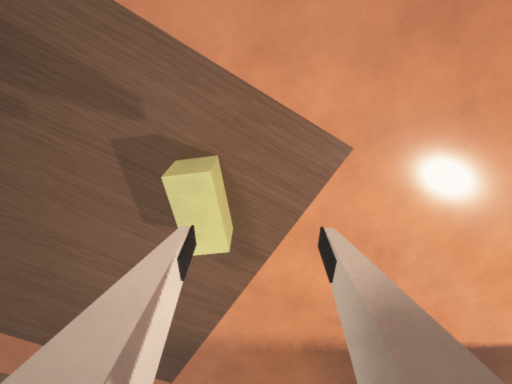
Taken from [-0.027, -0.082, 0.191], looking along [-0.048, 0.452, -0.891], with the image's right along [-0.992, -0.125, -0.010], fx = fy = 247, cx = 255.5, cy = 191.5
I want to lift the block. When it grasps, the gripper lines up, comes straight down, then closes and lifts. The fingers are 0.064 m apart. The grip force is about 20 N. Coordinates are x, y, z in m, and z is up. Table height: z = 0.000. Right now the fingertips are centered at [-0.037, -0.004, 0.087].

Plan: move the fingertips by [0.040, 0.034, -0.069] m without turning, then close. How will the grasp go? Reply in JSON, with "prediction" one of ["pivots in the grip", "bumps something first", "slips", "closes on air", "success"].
{"prediction": "success"}

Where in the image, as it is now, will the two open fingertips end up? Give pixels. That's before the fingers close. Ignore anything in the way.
[164, 211] and [242, 212]

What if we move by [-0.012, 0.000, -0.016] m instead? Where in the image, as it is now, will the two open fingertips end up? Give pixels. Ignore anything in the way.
[222, 220] and [332, 221]

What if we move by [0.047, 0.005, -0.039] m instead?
[137, 197] and [234, 198]

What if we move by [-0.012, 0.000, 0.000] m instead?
[217, 237] and [340, 238]

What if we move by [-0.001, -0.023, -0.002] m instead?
[199, 194] and [331, 196]
